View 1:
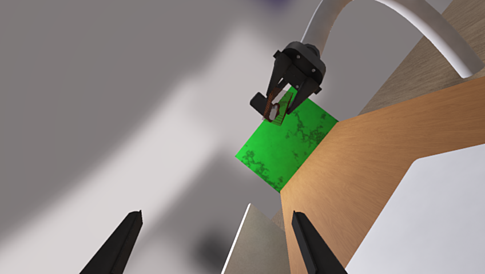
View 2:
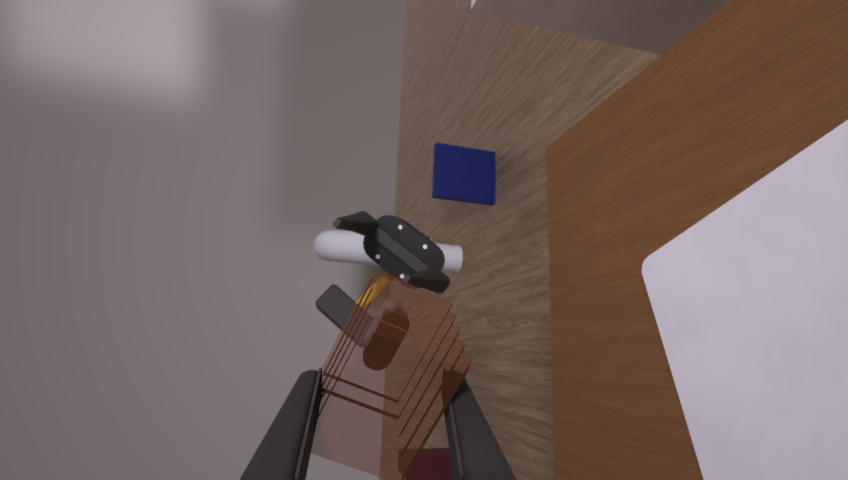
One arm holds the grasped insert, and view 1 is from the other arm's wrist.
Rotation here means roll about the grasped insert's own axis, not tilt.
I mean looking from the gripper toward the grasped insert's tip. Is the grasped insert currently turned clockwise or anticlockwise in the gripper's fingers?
Clockwise

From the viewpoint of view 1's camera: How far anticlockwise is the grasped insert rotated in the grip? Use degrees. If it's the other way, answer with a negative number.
24

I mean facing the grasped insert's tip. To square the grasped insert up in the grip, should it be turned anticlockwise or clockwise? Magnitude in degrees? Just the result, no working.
24° clockwise
